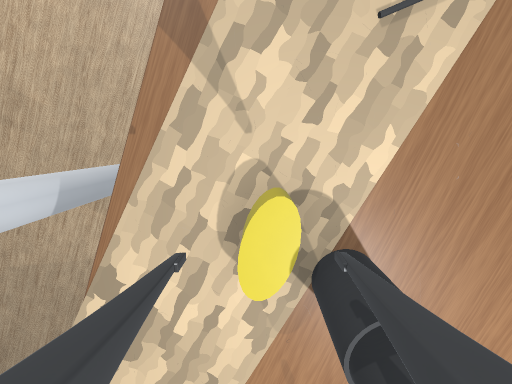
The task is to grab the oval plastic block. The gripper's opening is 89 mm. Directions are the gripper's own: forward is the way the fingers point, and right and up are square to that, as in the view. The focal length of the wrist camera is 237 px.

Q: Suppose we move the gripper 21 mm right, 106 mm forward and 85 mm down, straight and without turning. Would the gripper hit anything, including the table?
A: Yes.
